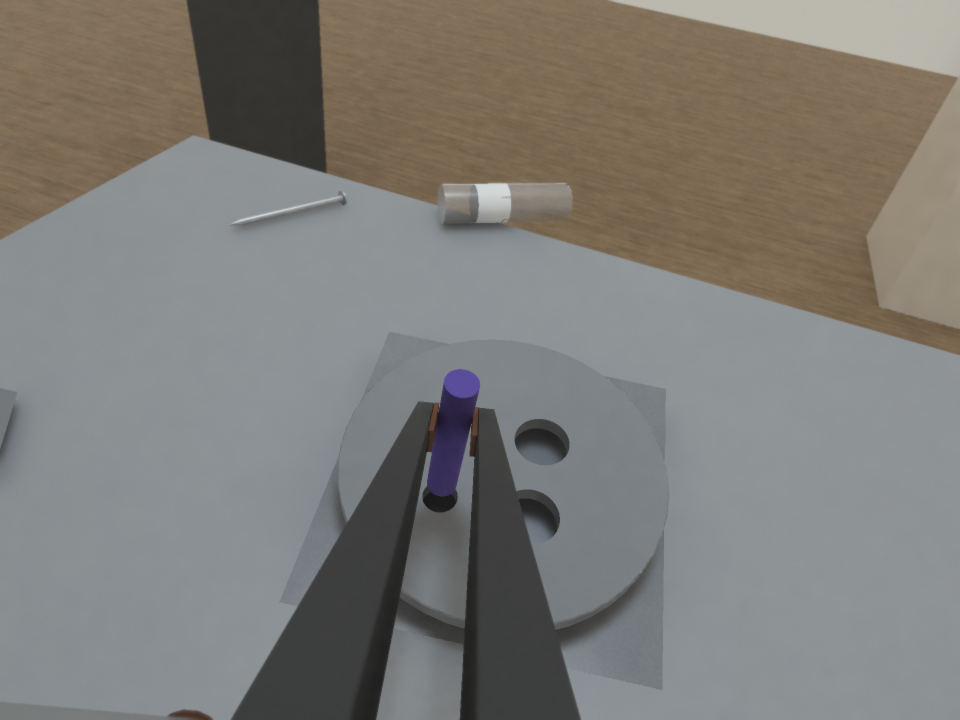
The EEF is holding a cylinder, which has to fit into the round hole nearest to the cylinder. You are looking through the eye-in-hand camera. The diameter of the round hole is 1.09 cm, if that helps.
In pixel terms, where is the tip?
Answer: (441, 483)
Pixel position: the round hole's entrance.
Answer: (440, 496)
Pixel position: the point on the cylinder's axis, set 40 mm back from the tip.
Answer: (457, 404)
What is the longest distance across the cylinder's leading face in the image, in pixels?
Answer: 30 px
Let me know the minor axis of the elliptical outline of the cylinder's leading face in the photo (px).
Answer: 26 px
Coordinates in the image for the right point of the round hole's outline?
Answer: (457, 497)
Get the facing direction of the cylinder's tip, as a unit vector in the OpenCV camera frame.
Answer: [-0.16, 0.64, 0.75]
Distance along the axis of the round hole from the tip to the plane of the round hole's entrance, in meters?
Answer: 0.0043 m
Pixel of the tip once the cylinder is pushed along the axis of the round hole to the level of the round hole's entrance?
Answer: (441, 490)
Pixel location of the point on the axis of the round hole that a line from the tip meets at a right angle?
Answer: (440, 489)
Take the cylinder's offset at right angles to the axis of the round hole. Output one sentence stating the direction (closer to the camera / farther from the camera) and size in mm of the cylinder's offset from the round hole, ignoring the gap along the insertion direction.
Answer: The cylinder is 2.2 mm farther from the camera.
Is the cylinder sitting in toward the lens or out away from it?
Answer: out
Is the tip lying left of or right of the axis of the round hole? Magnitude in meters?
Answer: right, 0.0002 m
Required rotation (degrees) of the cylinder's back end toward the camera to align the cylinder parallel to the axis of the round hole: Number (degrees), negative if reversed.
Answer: 0
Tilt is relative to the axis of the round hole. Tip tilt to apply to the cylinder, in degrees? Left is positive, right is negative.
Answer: -3°
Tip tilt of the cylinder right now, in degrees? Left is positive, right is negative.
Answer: +3°
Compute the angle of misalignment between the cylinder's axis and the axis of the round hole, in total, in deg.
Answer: 3°
